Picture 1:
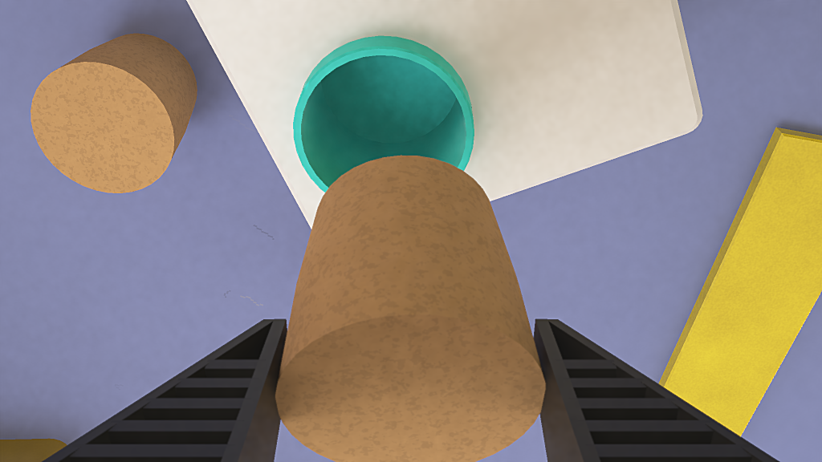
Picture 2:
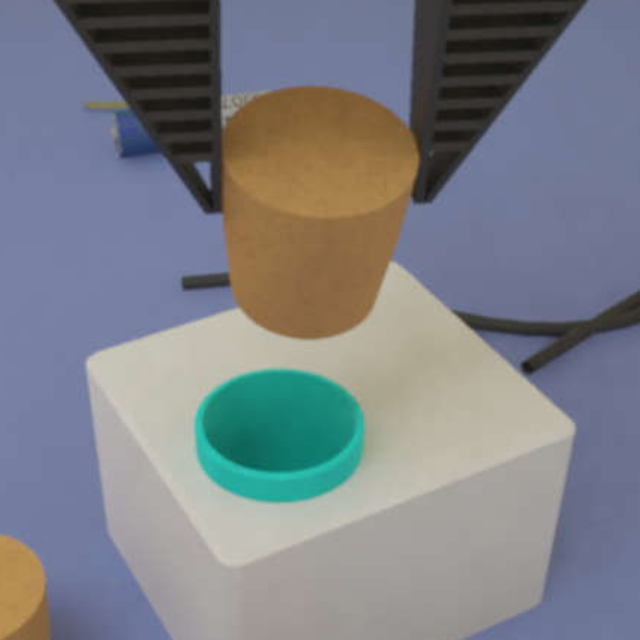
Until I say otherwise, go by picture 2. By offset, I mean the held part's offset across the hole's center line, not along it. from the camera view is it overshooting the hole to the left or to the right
to the right
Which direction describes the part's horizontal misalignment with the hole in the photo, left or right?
Right
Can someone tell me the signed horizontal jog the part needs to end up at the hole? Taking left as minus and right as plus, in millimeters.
-5.1 mm
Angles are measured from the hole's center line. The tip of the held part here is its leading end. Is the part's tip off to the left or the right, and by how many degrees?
The left, 4°
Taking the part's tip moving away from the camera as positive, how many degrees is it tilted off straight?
12°
